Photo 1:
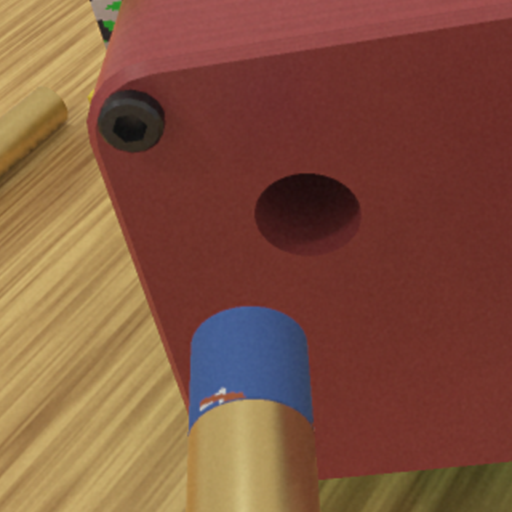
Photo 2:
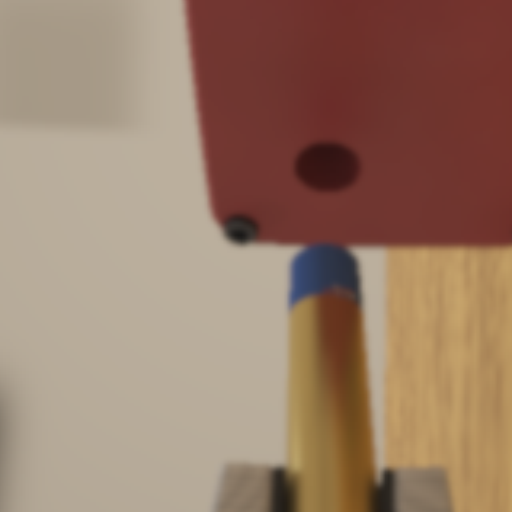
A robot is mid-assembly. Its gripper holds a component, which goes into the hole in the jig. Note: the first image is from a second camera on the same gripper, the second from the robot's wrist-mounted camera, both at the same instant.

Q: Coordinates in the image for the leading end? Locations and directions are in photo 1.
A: (249, 344)
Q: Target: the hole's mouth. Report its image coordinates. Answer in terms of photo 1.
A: (307, 215)
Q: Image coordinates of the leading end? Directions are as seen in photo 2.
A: (324, 266)
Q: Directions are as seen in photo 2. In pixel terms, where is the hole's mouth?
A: (327, 168)
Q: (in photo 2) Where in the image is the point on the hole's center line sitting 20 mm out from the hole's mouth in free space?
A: (323, 261)
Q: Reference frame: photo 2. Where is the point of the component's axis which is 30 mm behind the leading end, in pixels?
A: (330, 439)
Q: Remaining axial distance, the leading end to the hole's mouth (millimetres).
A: 16.6 mm
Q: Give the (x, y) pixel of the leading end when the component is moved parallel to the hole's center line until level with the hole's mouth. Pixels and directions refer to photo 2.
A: (327, 191)
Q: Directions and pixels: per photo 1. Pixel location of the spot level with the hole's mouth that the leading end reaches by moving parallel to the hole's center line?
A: (258, 222)
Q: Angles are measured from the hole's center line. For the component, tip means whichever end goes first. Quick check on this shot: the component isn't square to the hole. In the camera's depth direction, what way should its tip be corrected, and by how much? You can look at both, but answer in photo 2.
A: Toward the camera, 4°
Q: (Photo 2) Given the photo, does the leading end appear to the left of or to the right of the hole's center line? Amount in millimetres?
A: Right, 0.2 mm
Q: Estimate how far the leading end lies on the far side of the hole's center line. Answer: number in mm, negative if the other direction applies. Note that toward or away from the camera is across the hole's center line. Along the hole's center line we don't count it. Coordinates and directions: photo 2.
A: +5.1
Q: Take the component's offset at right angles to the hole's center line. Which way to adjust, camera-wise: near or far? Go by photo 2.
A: Near.
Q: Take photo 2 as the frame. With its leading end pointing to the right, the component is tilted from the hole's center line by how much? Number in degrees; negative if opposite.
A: -3
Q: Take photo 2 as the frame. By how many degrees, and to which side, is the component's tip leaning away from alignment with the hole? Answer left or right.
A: 3 degrees, left
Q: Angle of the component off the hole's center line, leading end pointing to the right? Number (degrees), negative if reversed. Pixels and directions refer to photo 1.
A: -4
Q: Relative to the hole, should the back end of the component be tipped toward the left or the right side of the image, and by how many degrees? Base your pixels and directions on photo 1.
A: Toward the left side, 4 degrees
